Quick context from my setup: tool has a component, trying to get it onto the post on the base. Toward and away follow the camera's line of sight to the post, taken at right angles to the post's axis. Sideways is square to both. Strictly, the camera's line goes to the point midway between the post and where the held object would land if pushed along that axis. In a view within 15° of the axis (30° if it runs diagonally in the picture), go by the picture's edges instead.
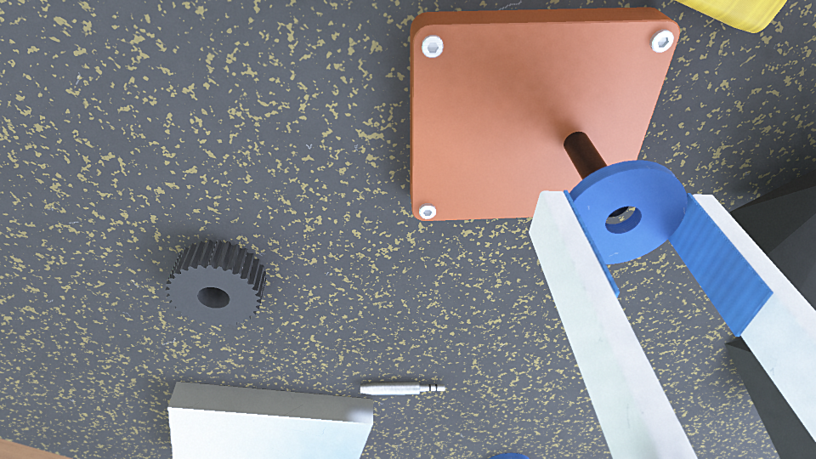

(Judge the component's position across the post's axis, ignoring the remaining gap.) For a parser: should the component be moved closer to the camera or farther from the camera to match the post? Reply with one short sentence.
It should be moved closer to the camera.
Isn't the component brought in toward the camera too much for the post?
No
